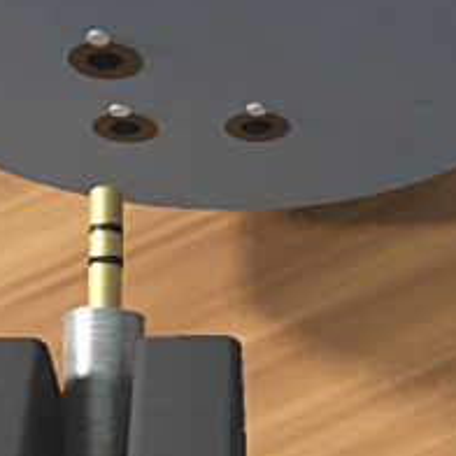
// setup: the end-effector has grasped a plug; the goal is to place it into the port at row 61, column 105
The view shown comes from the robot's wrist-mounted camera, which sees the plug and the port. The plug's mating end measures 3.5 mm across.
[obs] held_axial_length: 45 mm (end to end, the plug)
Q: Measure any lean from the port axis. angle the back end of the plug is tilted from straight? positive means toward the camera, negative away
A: -2°
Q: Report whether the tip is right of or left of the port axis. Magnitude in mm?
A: right, 0.4 mm
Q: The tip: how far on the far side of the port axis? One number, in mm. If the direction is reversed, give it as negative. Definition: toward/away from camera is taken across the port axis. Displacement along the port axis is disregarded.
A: 9.1
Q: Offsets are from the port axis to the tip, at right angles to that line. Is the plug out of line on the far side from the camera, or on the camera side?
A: On the far side from the camera, 9.1 mm.
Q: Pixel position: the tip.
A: (107, 189)
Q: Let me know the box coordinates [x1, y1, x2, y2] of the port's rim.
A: [86, 51, 124, 70]
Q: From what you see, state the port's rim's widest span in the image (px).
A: 38 px
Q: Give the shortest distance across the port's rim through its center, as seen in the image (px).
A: 19 px
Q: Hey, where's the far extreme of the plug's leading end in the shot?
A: (106, 193)
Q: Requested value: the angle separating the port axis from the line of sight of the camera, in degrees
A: 61 deg
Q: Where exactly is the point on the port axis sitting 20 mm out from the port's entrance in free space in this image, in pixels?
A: (101, 251)
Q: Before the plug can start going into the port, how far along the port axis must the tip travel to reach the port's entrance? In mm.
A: 9.8 mm
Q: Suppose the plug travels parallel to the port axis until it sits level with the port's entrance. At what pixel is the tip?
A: (108, 103)
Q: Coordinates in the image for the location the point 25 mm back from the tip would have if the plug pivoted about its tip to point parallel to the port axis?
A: (102, 420)
